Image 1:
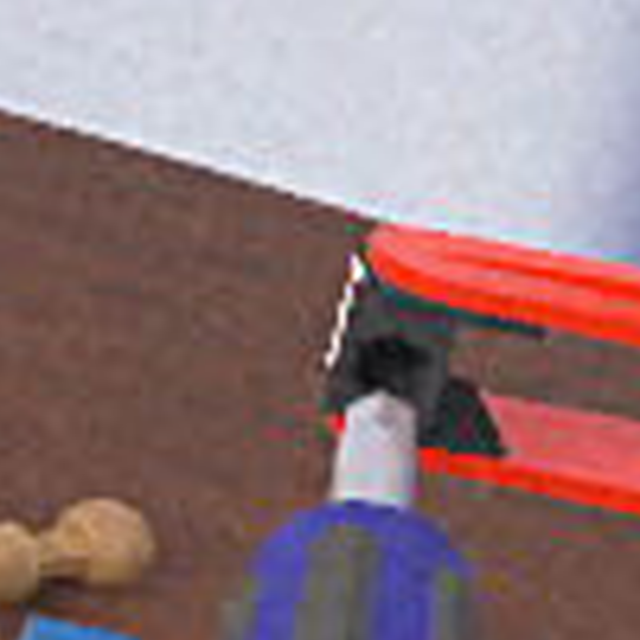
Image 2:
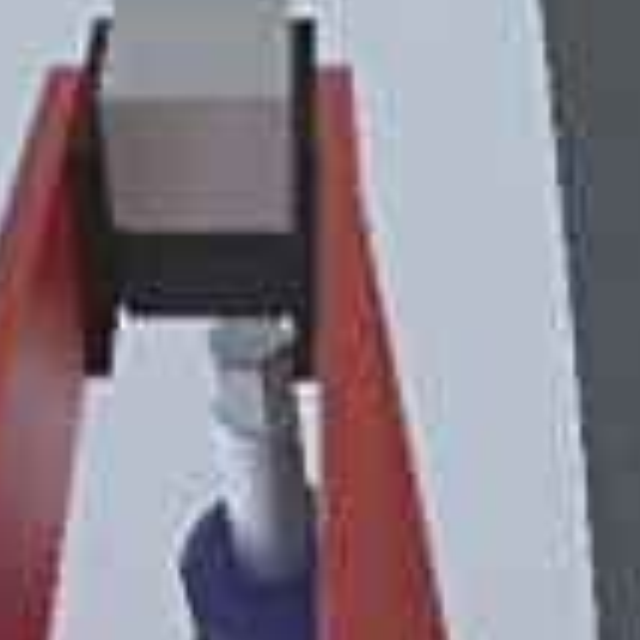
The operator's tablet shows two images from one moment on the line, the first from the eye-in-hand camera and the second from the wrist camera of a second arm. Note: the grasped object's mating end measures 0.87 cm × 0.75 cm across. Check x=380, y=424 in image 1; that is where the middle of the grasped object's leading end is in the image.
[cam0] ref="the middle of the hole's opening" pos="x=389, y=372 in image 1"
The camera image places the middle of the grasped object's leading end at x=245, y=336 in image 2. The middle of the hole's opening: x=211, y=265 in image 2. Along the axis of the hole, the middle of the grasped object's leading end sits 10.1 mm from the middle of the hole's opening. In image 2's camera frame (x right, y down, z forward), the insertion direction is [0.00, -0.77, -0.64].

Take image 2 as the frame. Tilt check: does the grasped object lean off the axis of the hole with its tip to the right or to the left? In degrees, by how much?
4 deg left
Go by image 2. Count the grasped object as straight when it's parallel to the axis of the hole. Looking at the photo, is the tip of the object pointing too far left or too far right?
It's pointing too far left.
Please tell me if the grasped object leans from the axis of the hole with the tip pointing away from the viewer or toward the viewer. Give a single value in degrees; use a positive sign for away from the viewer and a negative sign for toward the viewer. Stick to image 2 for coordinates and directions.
0
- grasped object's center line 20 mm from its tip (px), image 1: x=370, y=504
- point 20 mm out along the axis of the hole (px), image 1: x=384, y=434
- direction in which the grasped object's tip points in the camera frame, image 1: [0.02, -0.56, 0.83]
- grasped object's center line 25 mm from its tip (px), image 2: x=266, y=485
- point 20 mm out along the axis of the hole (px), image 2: x=219, y=400
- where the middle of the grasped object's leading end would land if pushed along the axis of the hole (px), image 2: x=242, y=265
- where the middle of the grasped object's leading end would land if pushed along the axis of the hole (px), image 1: x=382, y=393
